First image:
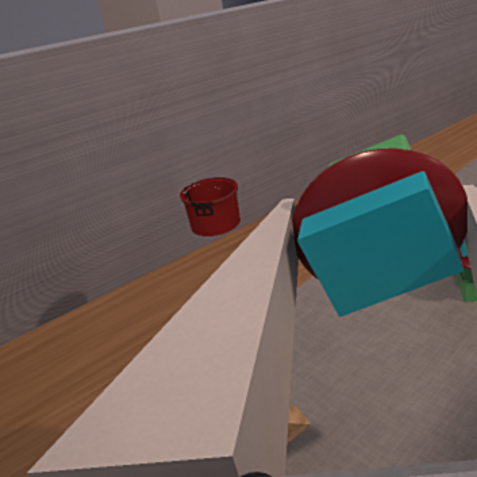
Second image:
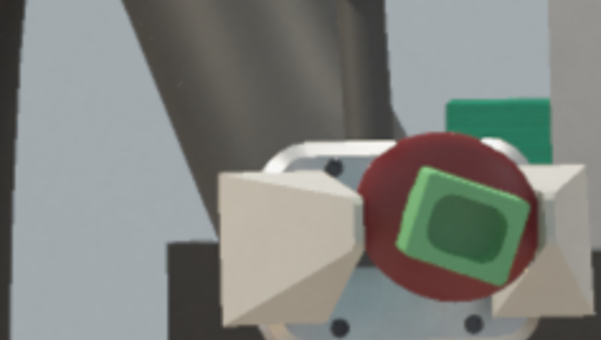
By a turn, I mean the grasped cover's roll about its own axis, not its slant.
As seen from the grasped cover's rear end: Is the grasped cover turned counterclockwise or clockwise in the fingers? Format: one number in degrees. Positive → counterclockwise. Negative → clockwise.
19.3
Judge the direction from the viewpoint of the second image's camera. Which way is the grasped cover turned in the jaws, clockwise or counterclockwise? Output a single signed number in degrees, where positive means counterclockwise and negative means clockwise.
-19.3
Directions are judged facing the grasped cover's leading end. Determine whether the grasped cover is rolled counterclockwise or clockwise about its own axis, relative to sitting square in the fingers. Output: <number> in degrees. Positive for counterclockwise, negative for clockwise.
-19.3
